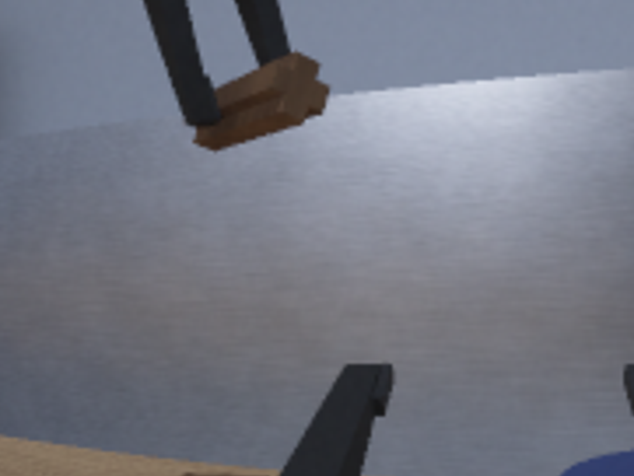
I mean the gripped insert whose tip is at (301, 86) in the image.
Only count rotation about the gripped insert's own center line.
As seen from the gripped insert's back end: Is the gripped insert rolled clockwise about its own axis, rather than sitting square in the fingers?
No
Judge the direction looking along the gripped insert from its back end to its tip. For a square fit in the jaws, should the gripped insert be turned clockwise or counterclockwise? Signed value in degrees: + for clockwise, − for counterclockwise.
+26
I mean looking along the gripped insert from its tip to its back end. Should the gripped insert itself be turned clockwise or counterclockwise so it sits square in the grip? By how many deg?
Counterclockwise, 26°
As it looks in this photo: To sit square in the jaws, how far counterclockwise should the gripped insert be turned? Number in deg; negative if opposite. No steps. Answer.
+26
